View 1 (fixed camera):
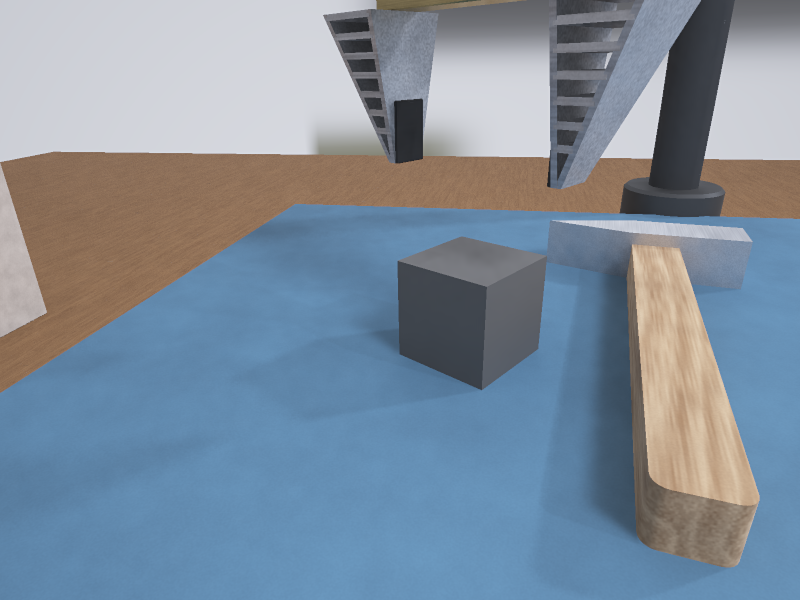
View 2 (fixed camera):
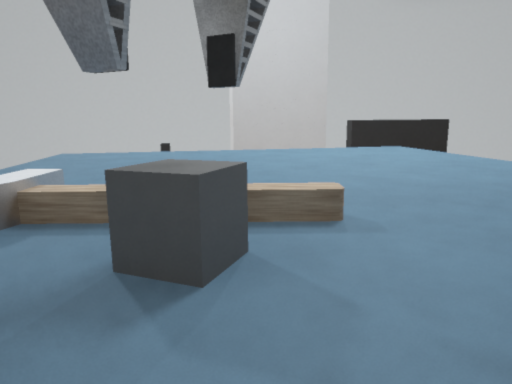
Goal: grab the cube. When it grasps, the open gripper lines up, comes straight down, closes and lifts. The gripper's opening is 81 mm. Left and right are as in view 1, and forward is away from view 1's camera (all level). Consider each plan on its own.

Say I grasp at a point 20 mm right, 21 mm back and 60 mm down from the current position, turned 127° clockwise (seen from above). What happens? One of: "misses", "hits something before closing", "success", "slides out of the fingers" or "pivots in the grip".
slides out of the fingers

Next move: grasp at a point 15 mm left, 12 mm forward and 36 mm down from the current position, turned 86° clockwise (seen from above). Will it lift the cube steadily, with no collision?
No

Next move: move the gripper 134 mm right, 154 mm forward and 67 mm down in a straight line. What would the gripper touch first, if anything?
The hammer

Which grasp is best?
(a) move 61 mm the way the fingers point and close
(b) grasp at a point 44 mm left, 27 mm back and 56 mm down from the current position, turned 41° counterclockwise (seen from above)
(a)

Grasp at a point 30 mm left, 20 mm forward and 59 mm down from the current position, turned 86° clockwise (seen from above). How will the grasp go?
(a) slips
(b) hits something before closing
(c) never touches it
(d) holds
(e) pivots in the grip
a

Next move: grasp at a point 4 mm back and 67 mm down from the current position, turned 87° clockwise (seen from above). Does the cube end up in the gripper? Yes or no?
Yes

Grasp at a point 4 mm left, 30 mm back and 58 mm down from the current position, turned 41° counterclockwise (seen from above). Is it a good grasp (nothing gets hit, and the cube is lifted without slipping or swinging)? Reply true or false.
false

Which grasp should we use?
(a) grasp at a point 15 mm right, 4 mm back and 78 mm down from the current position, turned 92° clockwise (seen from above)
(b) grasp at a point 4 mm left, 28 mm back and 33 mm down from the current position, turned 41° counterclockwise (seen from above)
(a)

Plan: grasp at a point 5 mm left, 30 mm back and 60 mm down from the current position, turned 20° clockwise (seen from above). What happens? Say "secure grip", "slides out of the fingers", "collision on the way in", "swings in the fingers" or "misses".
collision on the way in
